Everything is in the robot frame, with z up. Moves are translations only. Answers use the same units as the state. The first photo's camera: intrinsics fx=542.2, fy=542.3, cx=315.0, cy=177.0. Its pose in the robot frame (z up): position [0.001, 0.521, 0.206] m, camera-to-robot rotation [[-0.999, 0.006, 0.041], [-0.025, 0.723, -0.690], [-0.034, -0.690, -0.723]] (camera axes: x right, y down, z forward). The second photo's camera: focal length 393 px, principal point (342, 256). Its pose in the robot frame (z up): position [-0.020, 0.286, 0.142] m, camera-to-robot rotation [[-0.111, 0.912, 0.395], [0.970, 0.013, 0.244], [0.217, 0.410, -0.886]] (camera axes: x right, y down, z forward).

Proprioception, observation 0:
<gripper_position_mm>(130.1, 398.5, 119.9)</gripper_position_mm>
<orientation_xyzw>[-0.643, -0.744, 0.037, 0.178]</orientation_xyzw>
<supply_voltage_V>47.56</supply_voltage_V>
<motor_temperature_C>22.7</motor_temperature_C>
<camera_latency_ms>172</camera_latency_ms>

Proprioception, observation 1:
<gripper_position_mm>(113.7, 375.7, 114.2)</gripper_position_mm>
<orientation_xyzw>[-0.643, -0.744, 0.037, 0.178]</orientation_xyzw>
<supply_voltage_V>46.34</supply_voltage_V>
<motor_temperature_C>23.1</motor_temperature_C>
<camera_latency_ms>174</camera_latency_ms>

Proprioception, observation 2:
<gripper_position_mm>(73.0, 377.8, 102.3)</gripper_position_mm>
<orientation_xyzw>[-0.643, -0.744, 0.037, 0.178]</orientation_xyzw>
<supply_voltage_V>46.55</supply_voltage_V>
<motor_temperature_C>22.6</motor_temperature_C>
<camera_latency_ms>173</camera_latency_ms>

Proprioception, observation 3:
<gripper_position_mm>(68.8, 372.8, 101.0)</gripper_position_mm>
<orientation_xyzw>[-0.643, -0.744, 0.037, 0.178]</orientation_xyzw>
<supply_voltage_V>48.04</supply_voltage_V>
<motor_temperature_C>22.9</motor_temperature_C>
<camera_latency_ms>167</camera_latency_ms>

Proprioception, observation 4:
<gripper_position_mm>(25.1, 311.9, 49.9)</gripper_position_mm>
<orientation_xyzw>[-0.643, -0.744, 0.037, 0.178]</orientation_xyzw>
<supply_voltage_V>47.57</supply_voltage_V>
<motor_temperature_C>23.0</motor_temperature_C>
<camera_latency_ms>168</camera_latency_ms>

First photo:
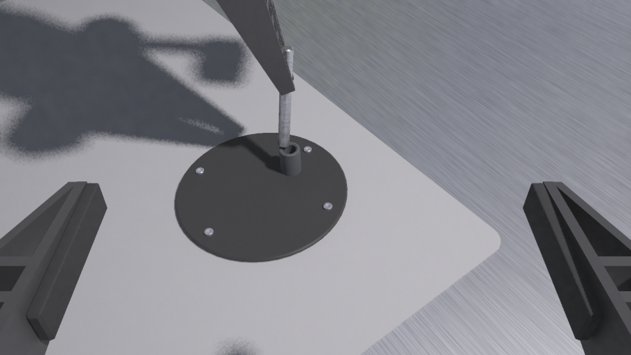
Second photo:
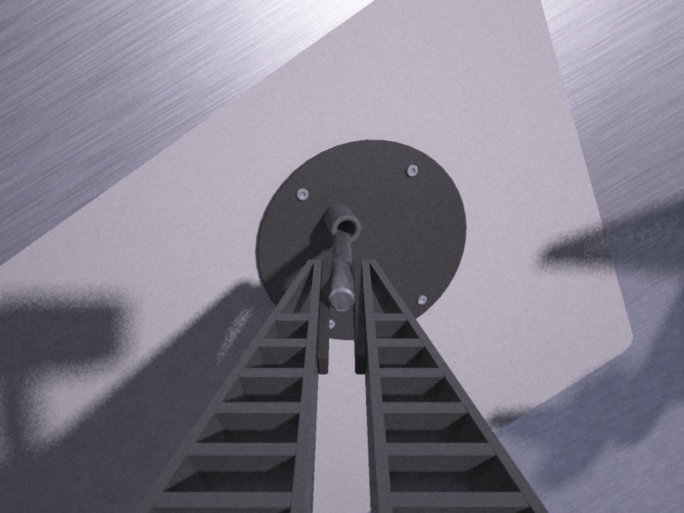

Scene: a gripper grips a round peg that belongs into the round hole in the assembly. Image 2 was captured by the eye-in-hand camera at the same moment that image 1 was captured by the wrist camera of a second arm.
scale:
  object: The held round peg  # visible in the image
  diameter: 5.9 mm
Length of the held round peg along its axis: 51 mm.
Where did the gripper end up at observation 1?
(113.7, 375.7, 114.2)

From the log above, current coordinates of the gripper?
(25.1, 311.9, 49.9)

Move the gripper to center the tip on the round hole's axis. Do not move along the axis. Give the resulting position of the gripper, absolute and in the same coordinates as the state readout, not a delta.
(22.2, 313.5, 49.9)
